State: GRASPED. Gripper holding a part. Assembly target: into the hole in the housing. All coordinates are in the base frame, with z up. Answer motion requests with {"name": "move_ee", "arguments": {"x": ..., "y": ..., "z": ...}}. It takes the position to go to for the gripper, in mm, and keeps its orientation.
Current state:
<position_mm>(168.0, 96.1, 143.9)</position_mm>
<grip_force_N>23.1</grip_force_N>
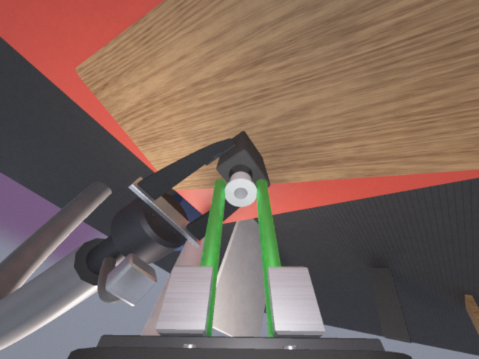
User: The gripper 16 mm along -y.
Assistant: {"name": "move_ee", "arguments": {"x": 168.0, "y": 80.1, "z": 143.9}}
